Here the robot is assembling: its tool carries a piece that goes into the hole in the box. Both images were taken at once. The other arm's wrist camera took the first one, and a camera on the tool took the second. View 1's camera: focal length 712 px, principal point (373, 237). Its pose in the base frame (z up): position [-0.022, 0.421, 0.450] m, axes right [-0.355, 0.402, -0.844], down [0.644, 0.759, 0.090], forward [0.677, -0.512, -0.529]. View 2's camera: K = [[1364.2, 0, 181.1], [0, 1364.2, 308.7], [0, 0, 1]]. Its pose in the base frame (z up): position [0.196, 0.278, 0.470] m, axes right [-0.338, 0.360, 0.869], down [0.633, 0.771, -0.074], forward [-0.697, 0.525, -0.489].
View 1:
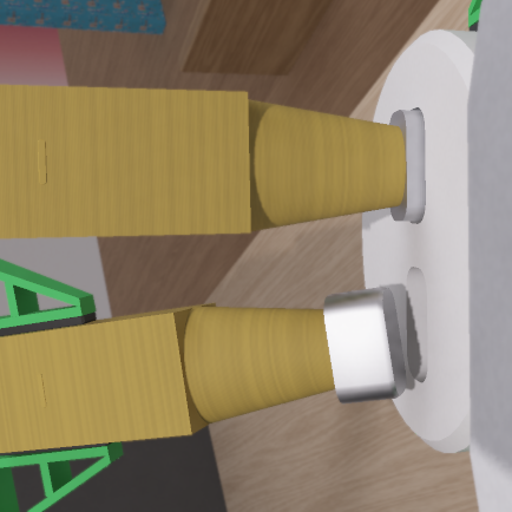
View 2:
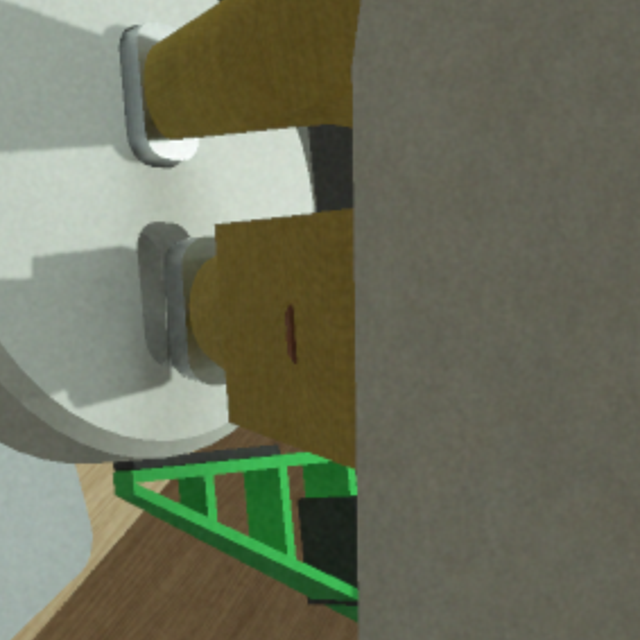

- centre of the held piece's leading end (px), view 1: (394, 341)
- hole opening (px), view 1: (416, 324)
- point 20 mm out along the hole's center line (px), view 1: (301, 331)
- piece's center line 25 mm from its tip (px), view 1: (259, 357)
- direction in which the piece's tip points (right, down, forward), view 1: [0.96, -0.15, -0.24]
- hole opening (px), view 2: (170, 294)
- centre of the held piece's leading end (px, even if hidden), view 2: (201, 308)
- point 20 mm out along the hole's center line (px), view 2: (281, 270)
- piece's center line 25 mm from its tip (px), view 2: (260, 314)
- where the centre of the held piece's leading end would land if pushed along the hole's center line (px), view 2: (178, 312)
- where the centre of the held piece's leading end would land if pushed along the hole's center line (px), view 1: (418, 339)
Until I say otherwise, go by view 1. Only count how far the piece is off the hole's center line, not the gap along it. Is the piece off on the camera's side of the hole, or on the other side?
the camera's side
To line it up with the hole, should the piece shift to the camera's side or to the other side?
the other side
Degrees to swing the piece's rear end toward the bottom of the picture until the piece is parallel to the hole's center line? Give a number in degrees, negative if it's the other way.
-3.4
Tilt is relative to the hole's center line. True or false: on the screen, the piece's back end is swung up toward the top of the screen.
False
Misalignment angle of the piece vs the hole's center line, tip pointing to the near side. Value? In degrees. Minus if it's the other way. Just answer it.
30.4
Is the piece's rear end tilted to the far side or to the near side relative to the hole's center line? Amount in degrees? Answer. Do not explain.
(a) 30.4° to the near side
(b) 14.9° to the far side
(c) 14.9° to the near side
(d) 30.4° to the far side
d
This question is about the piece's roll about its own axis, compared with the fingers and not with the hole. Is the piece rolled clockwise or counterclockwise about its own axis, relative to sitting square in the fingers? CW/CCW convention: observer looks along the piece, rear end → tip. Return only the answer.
counterclockwise
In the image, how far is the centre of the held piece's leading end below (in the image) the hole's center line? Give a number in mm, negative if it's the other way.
2.6
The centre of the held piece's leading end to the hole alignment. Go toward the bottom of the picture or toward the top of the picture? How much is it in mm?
2.6 mm up
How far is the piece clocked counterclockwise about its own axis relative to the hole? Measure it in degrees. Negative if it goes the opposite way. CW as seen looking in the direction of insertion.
3.5
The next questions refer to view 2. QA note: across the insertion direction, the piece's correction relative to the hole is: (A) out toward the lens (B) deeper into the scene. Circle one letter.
A
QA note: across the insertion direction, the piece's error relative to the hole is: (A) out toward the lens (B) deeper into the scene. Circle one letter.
B
